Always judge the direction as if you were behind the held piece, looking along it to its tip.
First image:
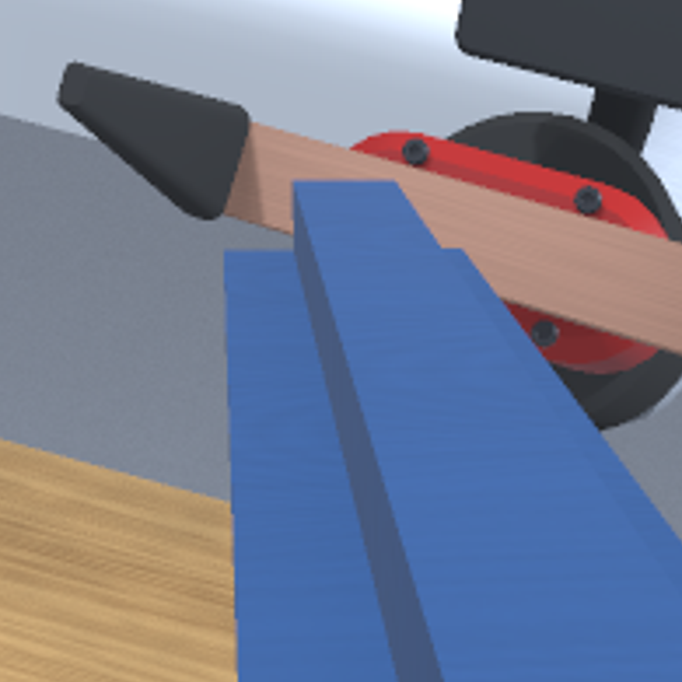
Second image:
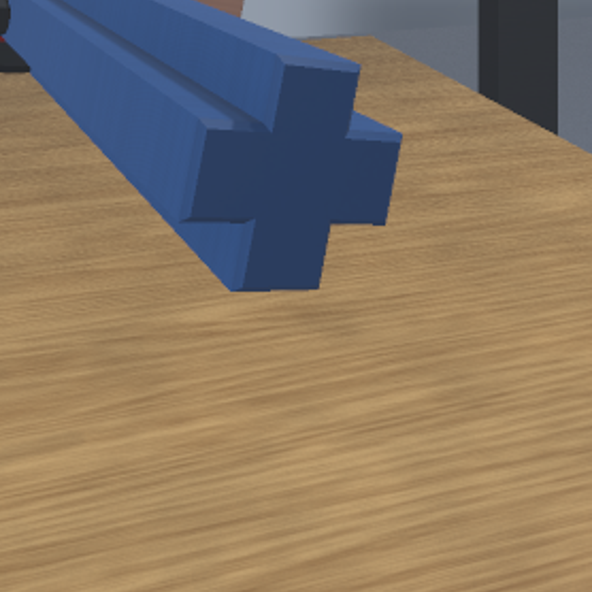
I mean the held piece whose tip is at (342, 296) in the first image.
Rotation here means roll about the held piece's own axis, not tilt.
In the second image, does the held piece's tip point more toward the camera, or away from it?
toward
